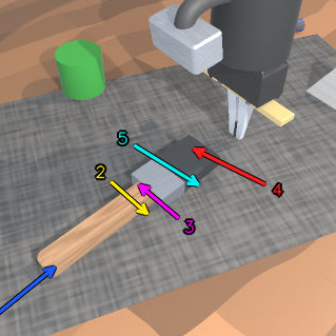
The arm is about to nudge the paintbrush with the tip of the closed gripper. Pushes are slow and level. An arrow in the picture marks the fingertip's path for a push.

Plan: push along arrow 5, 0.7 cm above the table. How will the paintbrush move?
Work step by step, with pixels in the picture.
The push goes from [135, 146] to [197, 184].
In the picture, it goes mostly right.
The center of mass is at [145, 192].
The push's line passes above the center of mass.
Pushing right, above the center of mass, turns it clockwise.
Answer: It slides, and turns clockwise by about 30° (seen from above).
